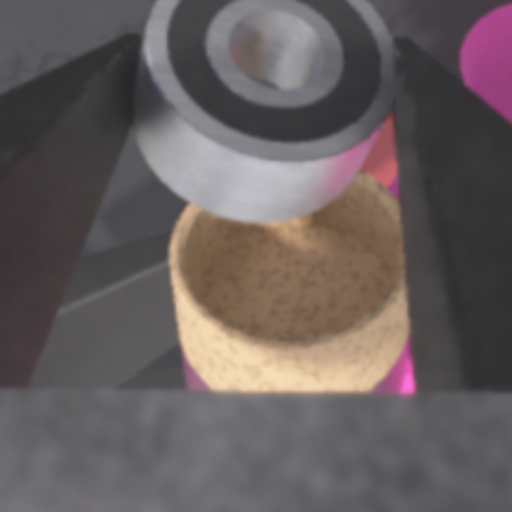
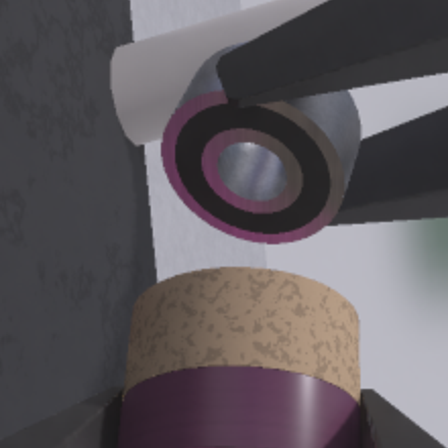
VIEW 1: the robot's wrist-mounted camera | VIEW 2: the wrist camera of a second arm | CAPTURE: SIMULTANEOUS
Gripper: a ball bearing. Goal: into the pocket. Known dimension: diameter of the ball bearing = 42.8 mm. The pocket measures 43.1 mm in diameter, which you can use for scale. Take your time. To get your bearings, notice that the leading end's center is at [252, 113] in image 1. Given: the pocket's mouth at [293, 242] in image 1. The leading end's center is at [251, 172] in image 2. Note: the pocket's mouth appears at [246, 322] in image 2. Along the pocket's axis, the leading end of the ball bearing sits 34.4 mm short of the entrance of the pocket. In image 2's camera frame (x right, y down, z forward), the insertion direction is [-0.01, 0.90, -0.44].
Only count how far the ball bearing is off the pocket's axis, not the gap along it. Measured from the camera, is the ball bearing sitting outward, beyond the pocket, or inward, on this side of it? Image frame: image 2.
Inward
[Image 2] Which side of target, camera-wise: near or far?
Near.
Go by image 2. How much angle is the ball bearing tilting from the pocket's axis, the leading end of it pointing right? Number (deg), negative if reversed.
-13.7
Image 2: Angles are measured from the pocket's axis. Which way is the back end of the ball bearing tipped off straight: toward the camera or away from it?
The back end is tipped away from the camera.
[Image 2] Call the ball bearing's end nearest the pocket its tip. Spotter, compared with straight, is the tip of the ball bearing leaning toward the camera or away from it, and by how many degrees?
Toward the camera, 14.4°
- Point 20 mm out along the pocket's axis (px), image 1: [291, 170]
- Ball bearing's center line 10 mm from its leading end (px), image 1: [264, 81]
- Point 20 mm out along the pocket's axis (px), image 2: [250, 242]
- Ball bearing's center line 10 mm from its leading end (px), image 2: [263, 146]
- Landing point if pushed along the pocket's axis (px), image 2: [245, 308]
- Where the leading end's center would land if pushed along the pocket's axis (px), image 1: [260, 242]
